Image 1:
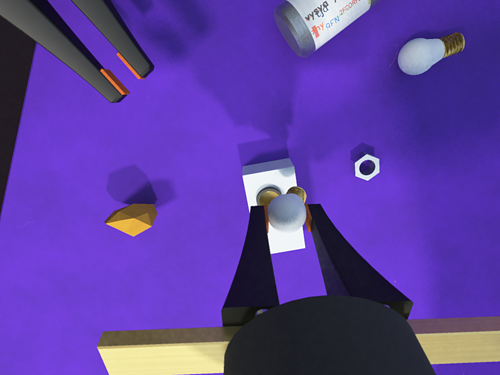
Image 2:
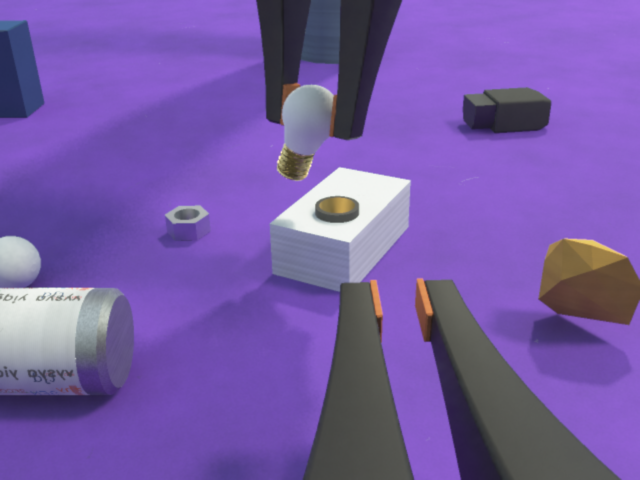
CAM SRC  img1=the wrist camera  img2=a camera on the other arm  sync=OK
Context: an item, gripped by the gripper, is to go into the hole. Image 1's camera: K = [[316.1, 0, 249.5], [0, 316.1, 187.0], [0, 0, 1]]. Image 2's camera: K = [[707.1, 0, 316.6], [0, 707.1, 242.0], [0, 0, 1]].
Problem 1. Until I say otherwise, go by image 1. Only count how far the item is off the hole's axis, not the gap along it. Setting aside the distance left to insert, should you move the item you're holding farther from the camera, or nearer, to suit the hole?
Farther
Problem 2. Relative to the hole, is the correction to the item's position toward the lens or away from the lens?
Away from the lens
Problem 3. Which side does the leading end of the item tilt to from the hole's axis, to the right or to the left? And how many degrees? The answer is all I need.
Right, 21 degrees
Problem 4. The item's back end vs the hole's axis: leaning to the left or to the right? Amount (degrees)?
Left, 21 degrees
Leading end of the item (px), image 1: [296, 195]
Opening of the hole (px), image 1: [269, 201]
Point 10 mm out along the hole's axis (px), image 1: [271, 207]
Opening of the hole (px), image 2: [337, 205]
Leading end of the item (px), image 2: [291, 171]
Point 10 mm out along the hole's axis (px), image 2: [337, 180]
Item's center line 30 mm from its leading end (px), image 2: [315, 101]
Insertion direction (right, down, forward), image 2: [0.02, 0.88, 0.48]
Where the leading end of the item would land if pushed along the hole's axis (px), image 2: [292, 203]
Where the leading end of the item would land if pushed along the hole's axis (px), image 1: [293, 187]
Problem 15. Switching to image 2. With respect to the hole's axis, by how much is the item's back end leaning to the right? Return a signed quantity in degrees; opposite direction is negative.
+18
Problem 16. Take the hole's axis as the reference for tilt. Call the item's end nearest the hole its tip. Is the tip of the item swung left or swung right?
It's swung left.
